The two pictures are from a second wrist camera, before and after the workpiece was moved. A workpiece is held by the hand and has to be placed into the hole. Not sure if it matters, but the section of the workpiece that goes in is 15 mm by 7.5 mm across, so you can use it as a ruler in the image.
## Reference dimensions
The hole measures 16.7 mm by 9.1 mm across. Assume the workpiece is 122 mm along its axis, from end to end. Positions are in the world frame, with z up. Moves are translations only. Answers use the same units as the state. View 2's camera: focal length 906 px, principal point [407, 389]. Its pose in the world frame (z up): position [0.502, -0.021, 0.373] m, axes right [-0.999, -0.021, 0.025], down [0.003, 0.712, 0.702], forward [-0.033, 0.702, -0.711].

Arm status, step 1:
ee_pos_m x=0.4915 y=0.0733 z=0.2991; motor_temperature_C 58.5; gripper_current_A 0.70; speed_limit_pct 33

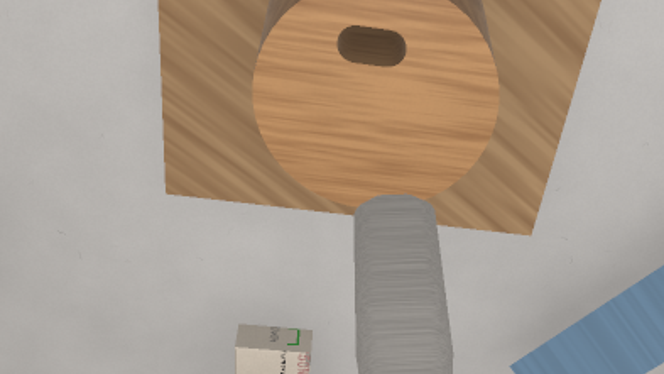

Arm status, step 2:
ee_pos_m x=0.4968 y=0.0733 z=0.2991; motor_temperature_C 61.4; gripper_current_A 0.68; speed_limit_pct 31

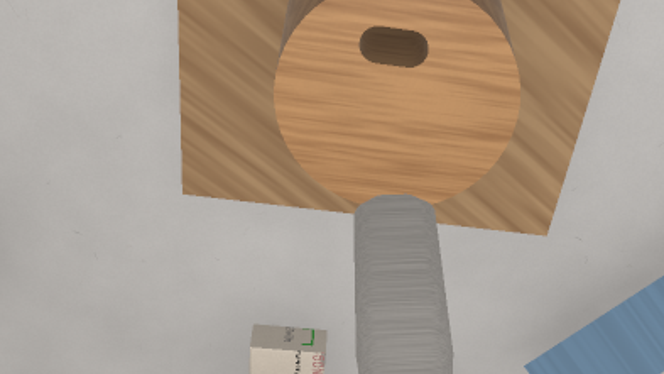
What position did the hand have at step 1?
x=0.4915 y=0.0733 z=0.2991
